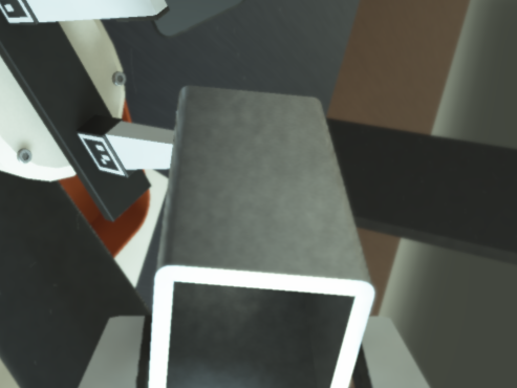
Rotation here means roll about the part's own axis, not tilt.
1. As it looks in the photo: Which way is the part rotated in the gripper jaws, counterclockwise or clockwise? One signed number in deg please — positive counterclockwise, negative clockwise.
-6
